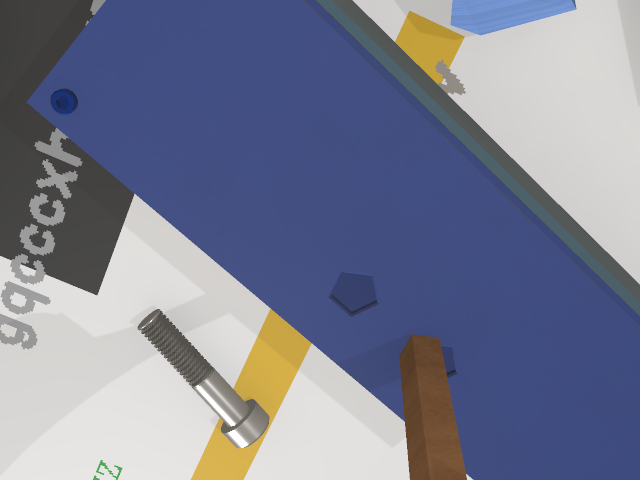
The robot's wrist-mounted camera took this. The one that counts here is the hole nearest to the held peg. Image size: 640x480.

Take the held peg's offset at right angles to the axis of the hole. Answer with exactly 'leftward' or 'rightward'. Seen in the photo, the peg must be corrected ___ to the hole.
rightward
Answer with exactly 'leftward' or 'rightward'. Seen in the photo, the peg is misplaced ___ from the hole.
leftward
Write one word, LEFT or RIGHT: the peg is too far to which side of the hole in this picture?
LEFT
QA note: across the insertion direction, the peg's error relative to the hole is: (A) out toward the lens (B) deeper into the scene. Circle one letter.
A
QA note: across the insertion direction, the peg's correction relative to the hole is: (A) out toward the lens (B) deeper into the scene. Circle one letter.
B
